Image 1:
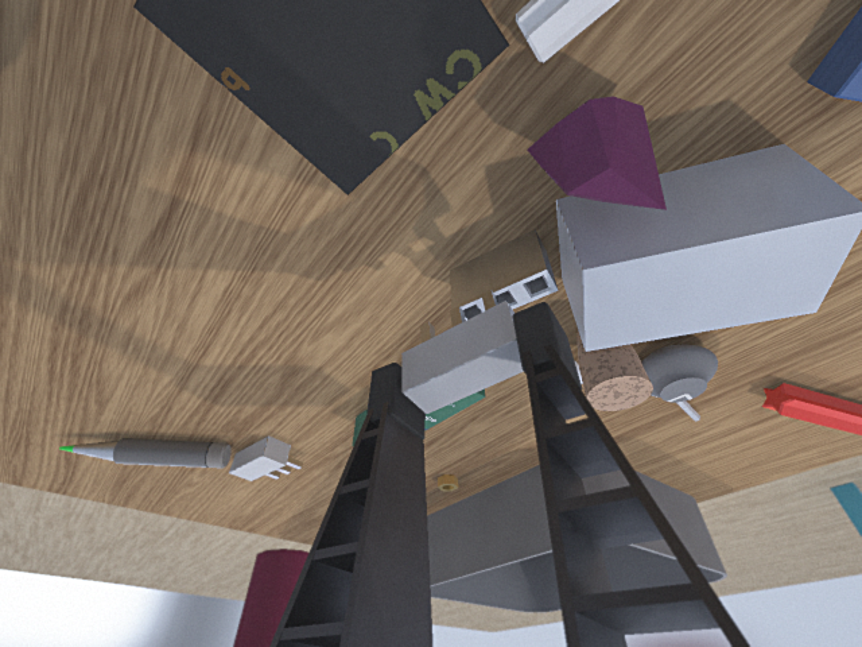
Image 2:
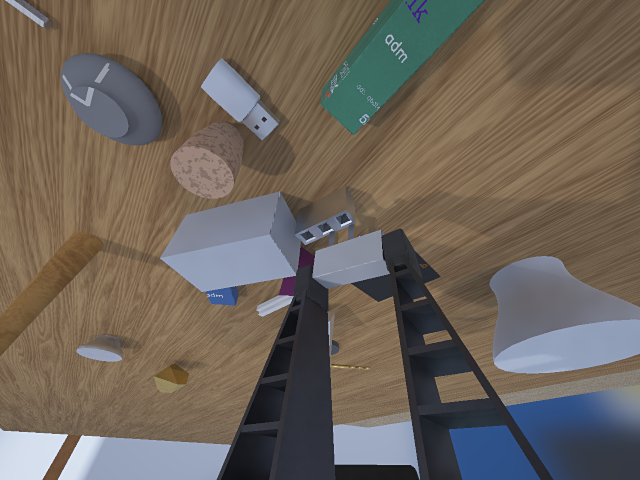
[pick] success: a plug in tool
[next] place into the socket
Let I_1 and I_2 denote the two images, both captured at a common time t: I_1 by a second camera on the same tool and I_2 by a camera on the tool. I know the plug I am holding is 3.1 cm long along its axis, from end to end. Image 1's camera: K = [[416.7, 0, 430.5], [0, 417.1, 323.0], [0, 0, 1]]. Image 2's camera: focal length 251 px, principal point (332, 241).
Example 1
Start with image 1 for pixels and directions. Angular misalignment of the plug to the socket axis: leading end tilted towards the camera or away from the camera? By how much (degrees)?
Away, 5°
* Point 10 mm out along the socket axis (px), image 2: (324, 241)
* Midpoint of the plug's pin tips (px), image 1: (457, 311)
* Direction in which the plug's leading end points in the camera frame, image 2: [0.07, -0.79, 0.61]
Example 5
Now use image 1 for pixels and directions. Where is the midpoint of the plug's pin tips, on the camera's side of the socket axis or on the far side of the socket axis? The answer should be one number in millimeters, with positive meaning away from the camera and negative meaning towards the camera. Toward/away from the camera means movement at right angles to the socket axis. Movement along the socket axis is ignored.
1
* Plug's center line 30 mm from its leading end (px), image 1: (468, 378)
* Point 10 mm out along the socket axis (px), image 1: (507, 322)
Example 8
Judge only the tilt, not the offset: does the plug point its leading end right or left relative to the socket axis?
Left
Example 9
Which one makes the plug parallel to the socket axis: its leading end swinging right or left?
Right
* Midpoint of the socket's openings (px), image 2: (324, 228)
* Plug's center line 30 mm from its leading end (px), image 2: (351, 274)
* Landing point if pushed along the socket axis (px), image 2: (352, 224)
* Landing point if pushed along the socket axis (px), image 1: (456, 307)
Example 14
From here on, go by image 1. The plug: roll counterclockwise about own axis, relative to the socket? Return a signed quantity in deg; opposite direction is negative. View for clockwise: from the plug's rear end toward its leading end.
0
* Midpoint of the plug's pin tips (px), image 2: (352, 226)
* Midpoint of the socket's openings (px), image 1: (503, 301)
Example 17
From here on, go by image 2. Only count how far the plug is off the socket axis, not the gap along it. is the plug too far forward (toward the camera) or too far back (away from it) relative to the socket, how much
too far forward, 3 mm
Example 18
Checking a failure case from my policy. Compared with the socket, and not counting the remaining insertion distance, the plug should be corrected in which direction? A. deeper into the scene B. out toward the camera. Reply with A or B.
A
